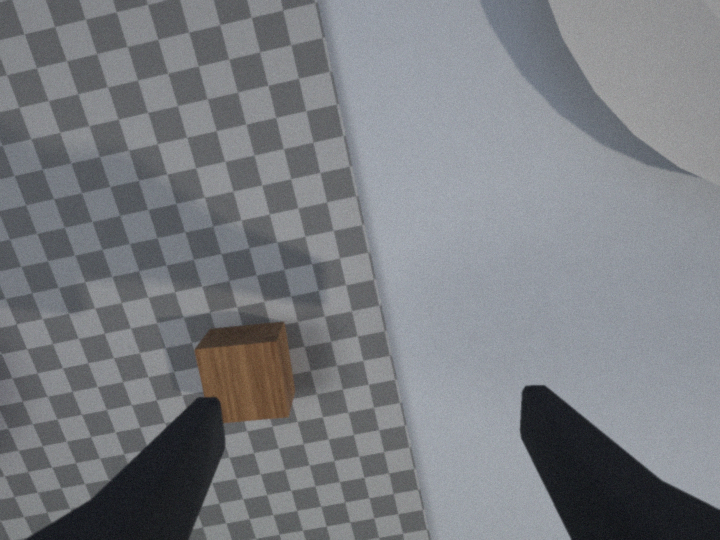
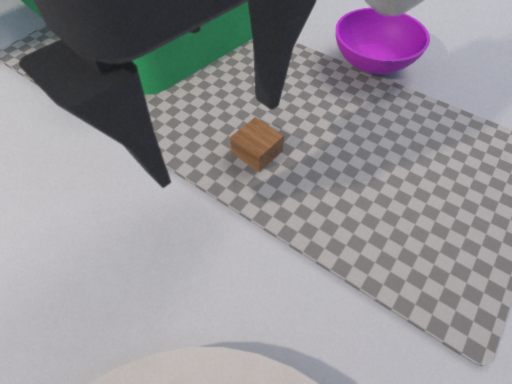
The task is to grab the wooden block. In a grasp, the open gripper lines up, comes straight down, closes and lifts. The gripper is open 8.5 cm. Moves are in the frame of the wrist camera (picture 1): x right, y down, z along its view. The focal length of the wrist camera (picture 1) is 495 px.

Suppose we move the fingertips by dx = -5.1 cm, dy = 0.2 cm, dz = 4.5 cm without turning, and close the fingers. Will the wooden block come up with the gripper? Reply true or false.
false

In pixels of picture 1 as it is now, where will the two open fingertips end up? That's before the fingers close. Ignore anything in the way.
(121, 390) and (346, 382)

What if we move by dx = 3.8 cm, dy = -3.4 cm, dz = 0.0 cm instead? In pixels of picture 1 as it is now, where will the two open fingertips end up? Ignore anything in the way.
(355, 303) and (653, 292)
